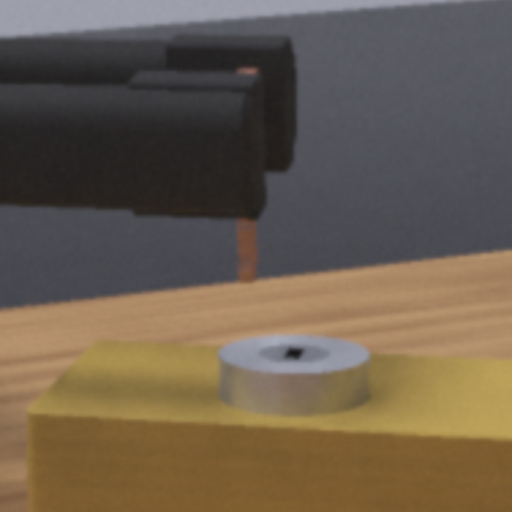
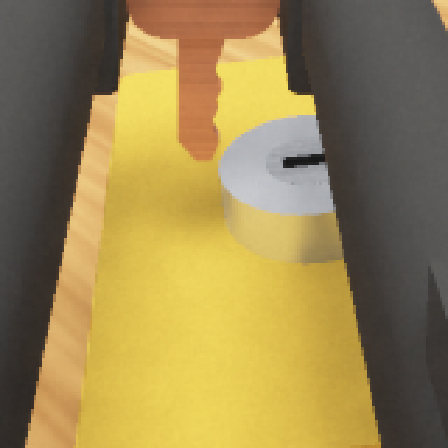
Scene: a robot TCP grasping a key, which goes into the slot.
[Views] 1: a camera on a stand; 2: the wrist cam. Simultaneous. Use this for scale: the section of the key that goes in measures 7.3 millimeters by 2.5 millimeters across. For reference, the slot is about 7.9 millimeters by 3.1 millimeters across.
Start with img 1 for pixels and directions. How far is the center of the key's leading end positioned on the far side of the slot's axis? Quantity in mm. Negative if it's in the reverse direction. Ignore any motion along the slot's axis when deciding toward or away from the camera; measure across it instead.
17.3

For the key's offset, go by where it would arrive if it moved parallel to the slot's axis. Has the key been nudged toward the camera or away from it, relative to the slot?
Away from it

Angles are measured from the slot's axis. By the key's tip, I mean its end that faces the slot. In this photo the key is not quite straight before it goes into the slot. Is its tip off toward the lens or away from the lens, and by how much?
Away from the lens, 6.5°

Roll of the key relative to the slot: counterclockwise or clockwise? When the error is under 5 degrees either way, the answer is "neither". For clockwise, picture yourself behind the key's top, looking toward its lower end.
neither

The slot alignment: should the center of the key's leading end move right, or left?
right
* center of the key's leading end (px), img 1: (247, 281)
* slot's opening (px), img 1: (294, 353)
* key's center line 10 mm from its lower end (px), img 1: (246, 232)
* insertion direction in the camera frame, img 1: [0.01, 0.99, 0.14]
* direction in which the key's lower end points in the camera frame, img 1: [0.04, 0.97, 0.25]
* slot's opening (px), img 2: (307, 160)
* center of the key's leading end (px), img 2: (203, 155)
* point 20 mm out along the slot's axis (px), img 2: (294, 43)
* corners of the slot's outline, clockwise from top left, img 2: (281, 158), (330, 152), (332, 163), (283, 168)
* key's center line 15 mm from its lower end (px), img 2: (203, 60)
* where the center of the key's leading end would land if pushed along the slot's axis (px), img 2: (210, 215)
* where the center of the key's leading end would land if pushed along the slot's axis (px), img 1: (247, 330)
